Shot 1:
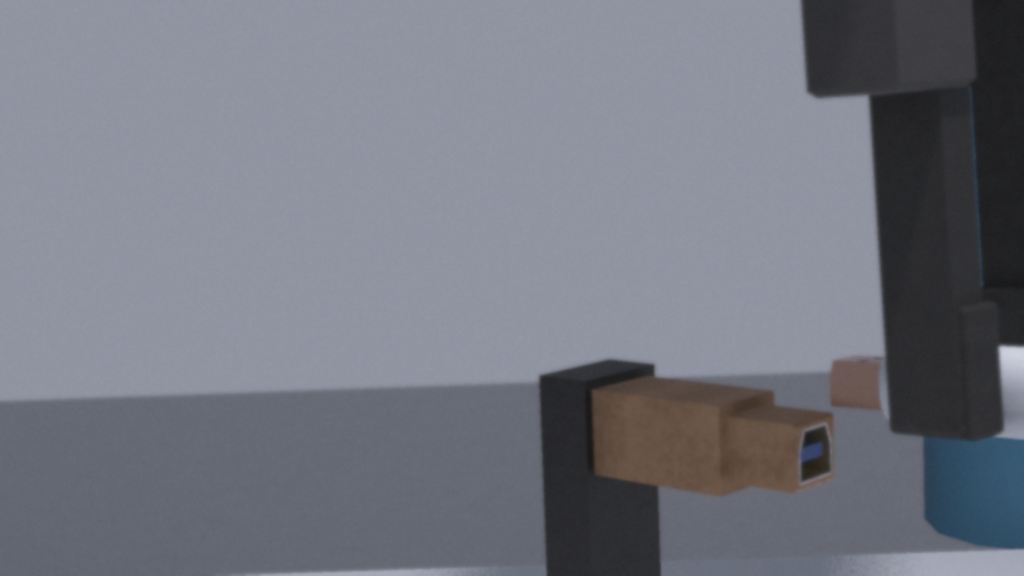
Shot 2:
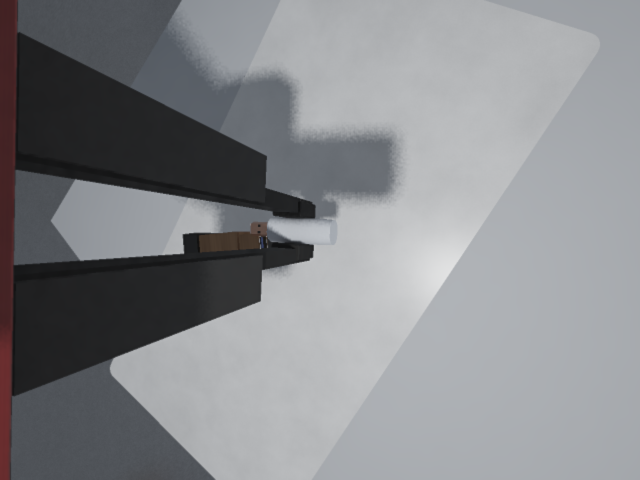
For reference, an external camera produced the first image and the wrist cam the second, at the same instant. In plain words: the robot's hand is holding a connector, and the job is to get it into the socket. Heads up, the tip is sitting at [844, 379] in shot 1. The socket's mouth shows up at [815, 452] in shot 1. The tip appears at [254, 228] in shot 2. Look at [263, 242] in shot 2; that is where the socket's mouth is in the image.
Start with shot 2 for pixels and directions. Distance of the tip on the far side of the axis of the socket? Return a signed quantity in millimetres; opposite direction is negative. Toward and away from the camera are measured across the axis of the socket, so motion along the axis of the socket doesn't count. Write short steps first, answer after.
Shot 2: tip at [254, 228], socket at [263, 242]
Shot 1: tip at [844, 379], socket at [815, 452]
Let g be the gap along the axis, d the offset away from shot 2's camera, and s the offset downward in shot 2
s ≈ -8.4 mm
In shot 2 it looks -4.4 mm out along the axis: 0.88 g + 0.48 d + 0.01 s = -4.4
In shot 1 it looks -12.3 mm across the axis (down is positive): 0.95 d + 0.32 s = -12.3
Solving: g = 0.6 mm, d = -10.1 mm
Final answer: -10.1
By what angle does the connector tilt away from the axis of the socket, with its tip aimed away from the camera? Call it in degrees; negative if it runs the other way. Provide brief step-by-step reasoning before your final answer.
If it were straight, the connector would be seen about 60° from end-on
It's seen about 56° from end-on
Its tail end leans 60 - 56 = 4° toward the camera, so its tip points away from the camera
Final answer: 4
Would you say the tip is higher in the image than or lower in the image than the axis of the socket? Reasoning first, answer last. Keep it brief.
Tip at [254, 228], socket at [263, 242]
Gap along the axis ≈ 0.7 mm
Pushed straight in, it lands at [252, 228]
Its miss has a component of 14.5 px up in the image
Scale that way ≈ 1.72 px/mm
Offset = 14.5 / 1.72 = 8.4 mm
Final answer: Higher
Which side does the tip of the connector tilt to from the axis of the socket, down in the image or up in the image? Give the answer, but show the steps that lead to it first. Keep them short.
Tip at [254, 228]
30 mm back along its center line: [302, 231]
If it were straight, that would be at [303, 223]
The difference has a component of 7.8 px down in the image
At about 1.9 px/mm, that's 7.8 / 1.9 = 4.1 mm
Its tail end leans asin(4.1 / 30) = 8° that way, so its tip points up in the image
Final answer: Up
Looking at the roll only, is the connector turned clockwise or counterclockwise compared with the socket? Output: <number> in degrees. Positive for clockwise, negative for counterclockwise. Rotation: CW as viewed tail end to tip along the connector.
0
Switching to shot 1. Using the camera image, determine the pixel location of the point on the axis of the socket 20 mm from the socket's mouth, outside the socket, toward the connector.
[928, 469]
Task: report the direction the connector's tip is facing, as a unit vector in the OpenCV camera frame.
[-0.62, -0.01, 0.79]
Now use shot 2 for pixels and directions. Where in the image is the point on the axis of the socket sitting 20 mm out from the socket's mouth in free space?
[294, 239]
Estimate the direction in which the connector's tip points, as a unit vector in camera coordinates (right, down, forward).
[-0.93, -0.05, 0.36]
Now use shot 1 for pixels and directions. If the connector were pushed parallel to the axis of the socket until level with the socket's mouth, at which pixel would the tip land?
[840, 379]
